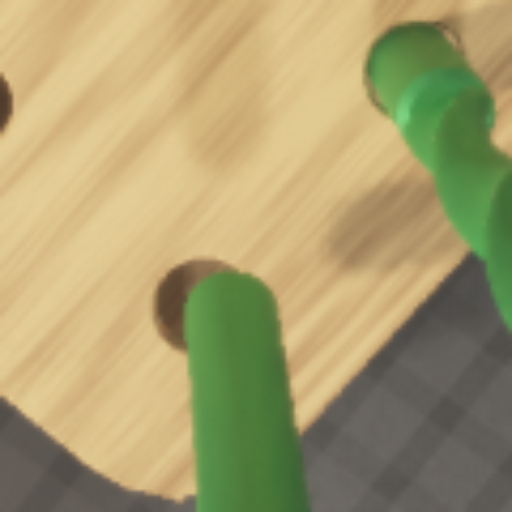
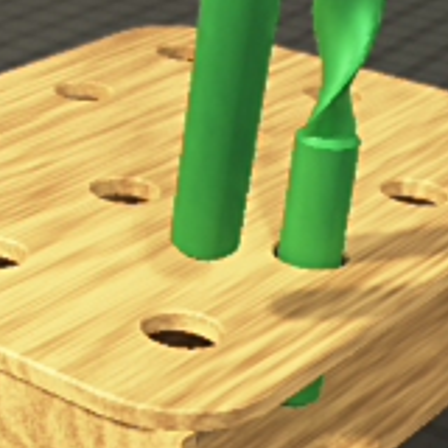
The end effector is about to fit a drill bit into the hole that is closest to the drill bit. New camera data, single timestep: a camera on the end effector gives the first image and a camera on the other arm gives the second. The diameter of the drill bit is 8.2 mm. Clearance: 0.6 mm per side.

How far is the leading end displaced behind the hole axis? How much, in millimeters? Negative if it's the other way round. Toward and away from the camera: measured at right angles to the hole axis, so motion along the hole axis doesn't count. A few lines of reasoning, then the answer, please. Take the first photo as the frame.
The first photo: leading end at (231, 308), hole at (204, 307)
The second photo: leading end at (203, 245), hole at (182, 328)
Let g be the gap along the axis, d the offset away from the first photo's camera, and s the offset to the right in the first photo
s ≈ 2.3 mm
In the first photo it looks 0.4 mm out along the axis: 0.34 g + 0.94 d - 0.02 s = 0.4
In the second photo it looks 9.9 mm out along the axis: 0.89 g - 0.44 d + 0.14 s = 9.9
Solving: g = 9.3 mm, d = -2.9 mm
Answer: -2.9
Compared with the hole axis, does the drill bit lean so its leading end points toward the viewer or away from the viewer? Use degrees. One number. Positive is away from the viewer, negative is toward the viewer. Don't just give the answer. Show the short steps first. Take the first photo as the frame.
Leading end at (231, 308)
20 mm back along its center line: (244, 432)
If it were straight, that would be at (245, 398)
The difference has a component of 34.6 px away from the viewer
At about 12.37 px/mm, that's 34.6 / 12.37 = 2.8 mm
Its rear end leans asin(2.8 / 20) = 8° that way, so its leading end points toward the viewer
Answer: -8
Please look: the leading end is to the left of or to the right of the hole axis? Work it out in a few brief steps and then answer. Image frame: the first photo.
Leading end at (231, 308), hole at (204, 307)
Gap along the axis ≈ 9.3 mm
Pushed straight in, it lands at (225, 273)
Its miss has a component of 25.3 px to the right
Scale that way ≈ 10.84 px/mm
Offset = 25.3 / 10.84 = 2.3 mm
Answer: right
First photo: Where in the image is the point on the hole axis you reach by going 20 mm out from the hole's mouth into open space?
(215, 391)
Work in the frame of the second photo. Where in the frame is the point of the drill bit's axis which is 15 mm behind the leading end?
(220, 132)
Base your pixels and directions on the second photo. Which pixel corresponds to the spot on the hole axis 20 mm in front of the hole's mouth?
(200, 170)
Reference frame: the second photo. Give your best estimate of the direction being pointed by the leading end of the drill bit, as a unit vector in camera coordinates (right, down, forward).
[-0.02, 0.82, 0.57]
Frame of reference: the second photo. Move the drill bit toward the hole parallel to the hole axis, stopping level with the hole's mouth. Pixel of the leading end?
(195, 316)
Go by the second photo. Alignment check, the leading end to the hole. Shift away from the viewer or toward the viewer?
toward
